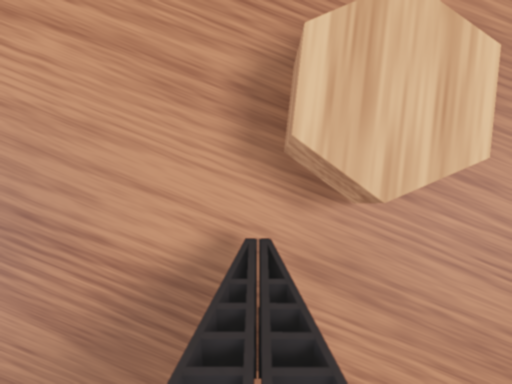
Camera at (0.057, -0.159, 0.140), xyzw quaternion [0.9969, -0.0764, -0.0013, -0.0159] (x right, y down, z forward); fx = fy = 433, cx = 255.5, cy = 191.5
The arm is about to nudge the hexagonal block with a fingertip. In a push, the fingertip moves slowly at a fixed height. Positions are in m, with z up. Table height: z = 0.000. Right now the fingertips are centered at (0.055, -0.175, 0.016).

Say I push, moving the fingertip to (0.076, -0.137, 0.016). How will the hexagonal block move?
It slides, and turns clockwise by about 25° (seen from above).

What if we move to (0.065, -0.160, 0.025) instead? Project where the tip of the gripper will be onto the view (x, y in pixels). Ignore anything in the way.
(286, 206)

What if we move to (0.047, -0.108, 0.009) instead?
(198, 46)

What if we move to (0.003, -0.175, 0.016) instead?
(78, 290)
